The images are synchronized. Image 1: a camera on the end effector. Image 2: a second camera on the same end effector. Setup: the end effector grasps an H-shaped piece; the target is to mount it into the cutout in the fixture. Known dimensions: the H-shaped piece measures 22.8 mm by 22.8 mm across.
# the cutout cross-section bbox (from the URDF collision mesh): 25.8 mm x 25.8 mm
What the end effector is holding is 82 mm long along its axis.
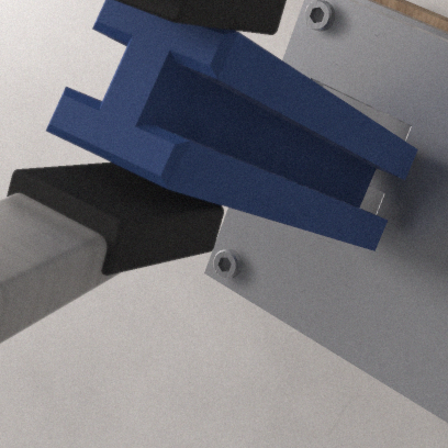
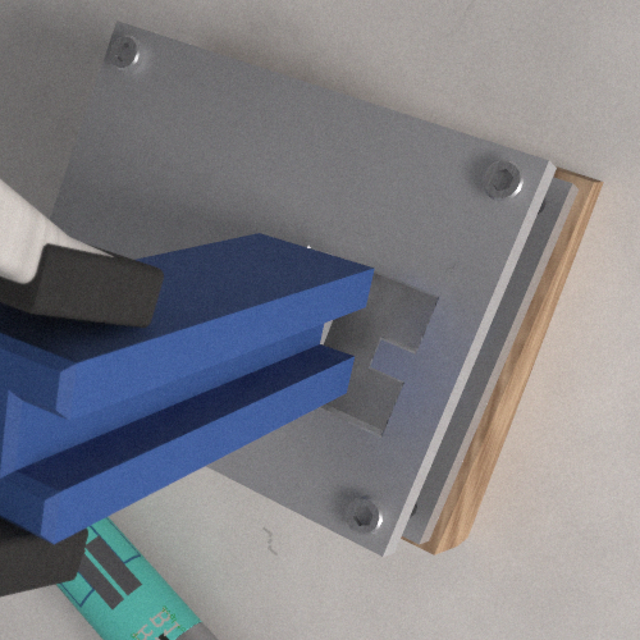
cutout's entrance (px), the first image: (338, 156)
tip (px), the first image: (352, 181)
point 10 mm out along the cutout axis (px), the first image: (316, 158)
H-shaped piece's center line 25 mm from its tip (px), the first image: (304, 159)
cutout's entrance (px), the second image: (344, 339)
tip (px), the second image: (305, 311)
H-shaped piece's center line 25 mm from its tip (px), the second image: (233, 337)
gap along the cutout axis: 4.5 mm
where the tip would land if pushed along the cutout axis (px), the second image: (315, 313)
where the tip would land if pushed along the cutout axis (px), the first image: (361, 179)

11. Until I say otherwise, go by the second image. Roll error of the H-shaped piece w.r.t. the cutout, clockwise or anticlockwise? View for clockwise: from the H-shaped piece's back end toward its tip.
anticlockwise

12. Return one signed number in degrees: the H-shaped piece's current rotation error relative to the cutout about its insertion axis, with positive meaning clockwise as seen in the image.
-4

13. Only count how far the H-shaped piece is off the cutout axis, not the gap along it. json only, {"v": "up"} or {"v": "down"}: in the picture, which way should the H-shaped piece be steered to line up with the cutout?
{"v": "down"}

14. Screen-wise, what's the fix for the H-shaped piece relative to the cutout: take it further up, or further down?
Take it further down on the screen.

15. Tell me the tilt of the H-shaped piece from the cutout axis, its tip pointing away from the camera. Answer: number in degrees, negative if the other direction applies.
-2

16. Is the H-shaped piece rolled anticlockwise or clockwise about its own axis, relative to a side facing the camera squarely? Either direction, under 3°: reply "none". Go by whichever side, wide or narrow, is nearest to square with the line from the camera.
clockwise

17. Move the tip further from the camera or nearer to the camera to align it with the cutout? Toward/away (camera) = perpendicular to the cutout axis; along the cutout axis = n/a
nearer

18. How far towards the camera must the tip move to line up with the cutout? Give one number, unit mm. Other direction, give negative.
6.4

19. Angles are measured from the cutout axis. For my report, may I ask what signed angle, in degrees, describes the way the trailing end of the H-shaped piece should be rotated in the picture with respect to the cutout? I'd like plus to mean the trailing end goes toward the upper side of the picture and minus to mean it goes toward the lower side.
+14°

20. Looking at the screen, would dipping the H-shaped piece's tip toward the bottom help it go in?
Yes
